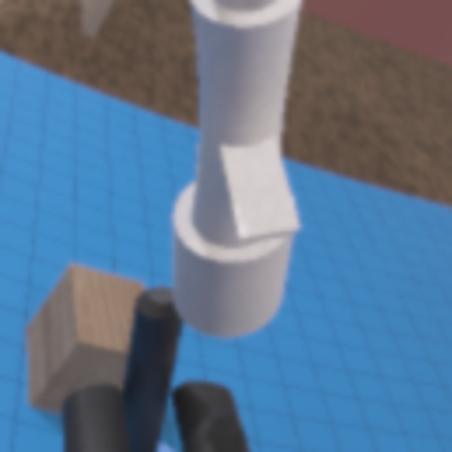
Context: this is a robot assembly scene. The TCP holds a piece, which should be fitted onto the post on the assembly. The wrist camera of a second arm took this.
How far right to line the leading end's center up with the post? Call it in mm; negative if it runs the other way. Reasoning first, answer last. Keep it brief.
Leading end at (227, 294), post at (162, 294)
Gap along the axis ≈ 1.8 mm
Pushed straight on, it lands at (225, 306)
Its miss has a component of 64.4 px right
Scale that way ≈ 9.45 px/mm
Offset = 64.4 / 9.45 = 6.8 mm
=> -6.8
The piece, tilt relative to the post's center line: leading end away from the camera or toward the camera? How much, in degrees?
away, 18°
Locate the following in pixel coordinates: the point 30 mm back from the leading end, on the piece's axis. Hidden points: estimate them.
(241, 108)
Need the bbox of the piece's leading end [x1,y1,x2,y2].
[173, 253, 281, 338]
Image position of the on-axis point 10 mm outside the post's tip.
(172, 224)
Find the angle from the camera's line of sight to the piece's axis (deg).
31°
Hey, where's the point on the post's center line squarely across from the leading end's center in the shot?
(164, 282)
